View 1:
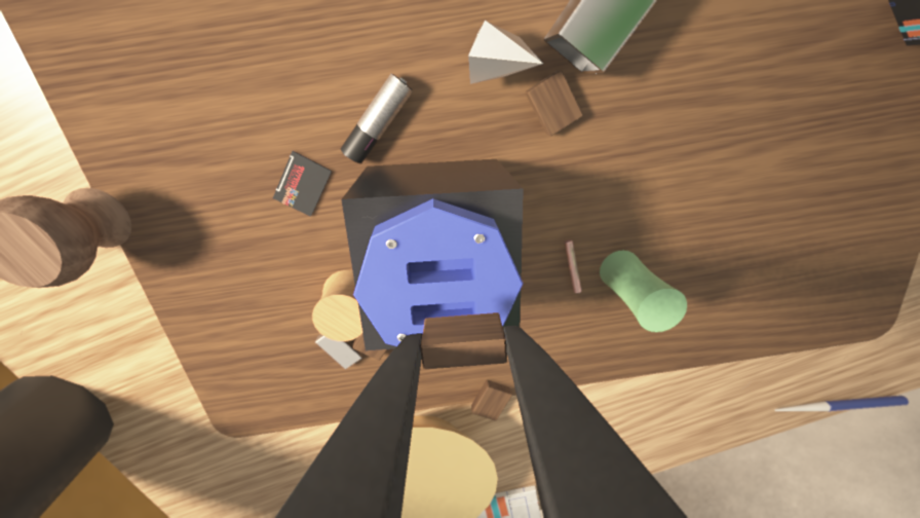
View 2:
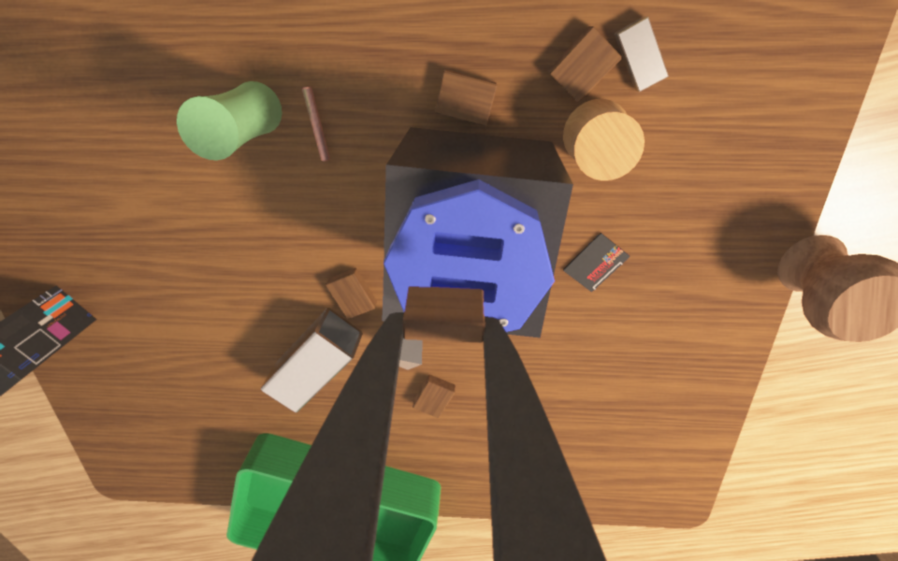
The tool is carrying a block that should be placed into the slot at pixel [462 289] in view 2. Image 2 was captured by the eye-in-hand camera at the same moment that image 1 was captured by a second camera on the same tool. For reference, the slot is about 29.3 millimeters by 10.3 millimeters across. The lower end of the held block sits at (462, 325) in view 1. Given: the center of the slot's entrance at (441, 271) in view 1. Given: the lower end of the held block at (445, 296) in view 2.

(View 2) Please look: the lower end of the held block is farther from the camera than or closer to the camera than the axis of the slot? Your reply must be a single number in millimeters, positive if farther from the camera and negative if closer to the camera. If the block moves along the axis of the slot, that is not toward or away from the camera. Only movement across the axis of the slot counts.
-10.9
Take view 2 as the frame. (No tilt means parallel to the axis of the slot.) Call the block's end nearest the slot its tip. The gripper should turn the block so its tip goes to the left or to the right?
So the tip goes to the right.
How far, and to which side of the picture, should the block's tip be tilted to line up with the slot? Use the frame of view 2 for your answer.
3.0° to the right
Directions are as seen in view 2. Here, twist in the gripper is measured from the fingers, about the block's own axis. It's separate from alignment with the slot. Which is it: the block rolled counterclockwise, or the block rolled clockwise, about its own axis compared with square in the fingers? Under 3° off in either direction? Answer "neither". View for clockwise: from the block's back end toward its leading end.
neither
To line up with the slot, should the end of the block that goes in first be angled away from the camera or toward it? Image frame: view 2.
away
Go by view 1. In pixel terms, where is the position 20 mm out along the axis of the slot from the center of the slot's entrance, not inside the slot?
(442, 294)
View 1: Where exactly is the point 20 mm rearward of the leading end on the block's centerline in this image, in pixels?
(464, 353)
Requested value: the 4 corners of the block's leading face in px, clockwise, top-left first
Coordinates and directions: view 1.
(426, 318), (497, 313), (498, 331), (428, 336)
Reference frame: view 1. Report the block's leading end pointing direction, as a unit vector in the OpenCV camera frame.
[0.00, -0.29, 0.96]
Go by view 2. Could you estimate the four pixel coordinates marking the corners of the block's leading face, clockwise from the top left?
(410, 286), (480, 289), (479, 305), (410, 302)
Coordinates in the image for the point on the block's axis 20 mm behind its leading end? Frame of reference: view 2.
(443, 330)
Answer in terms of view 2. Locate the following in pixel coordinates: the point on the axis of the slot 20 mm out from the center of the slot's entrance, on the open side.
(460, 314)
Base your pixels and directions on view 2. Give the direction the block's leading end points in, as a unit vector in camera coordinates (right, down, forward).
[0.02, -0.57, 0.82]
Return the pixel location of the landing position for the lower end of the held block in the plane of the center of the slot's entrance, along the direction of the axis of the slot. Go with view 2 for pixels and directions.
(449, 265)
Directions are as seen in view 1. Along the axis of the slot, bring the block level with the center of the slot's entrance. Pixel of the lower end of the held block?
(458, 293)
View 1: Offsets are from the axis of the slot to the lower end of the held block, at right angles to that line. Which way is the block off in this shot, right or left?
It's off to the right.
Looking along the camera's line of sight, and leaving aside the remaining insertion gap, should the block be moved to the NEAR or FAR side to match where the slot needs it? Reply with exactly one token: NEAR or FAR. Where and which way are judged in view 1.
NEAR
